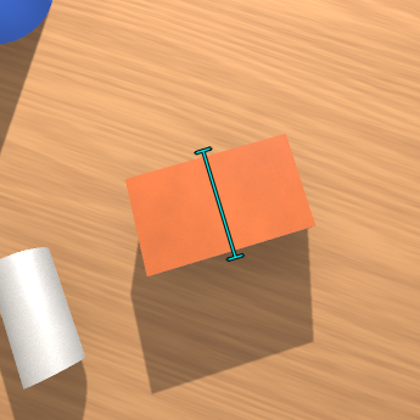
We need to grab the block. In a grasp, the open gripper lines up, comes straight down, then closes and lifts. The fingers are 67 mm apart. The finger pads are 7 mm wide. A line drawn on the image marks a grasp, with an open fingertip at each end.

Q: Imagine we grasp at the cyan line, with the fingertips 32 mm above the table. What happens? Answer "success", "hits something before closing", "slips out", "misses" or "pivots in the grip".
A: success
